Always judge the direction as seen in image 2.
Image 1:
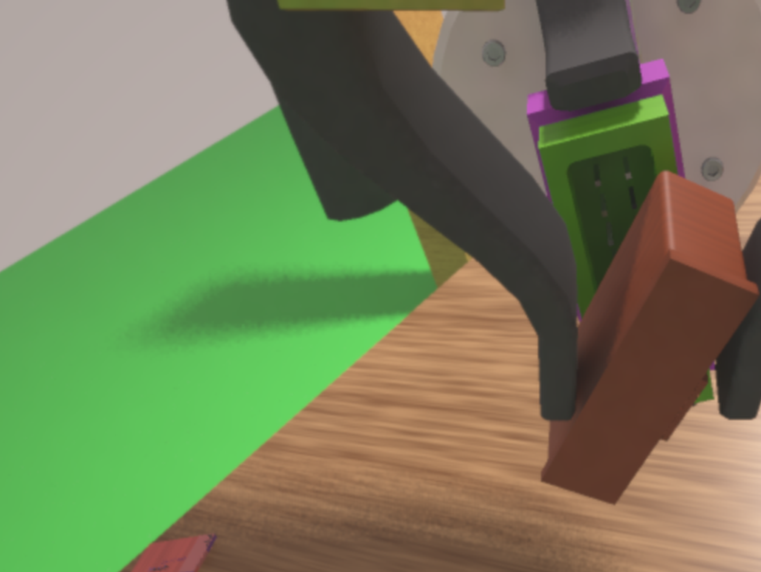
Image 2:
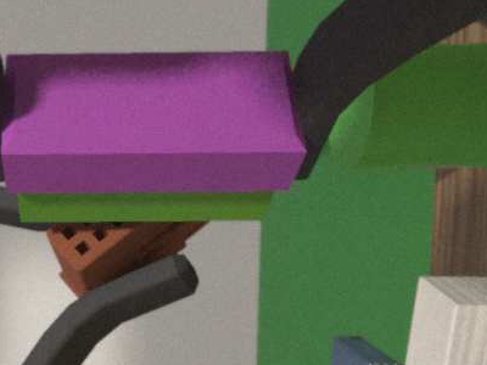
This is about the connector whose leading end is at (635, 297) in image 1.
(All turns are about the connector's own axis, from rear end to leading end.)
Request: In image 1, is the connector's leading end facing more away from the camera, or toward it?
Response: away
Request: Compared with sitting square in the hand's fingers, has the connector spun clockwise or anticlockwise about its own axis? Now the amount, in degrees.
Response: 23° anticlockwise
